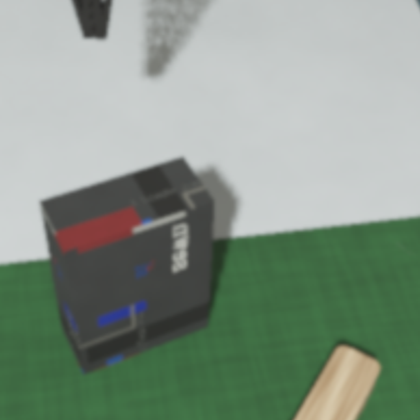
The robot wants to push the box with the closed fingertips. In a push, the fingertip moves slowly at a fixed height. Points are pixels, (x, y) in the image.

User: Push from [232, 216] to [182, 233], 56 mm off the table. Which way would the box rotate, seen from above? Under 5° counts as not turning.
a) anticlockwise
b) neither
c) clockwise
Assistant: b
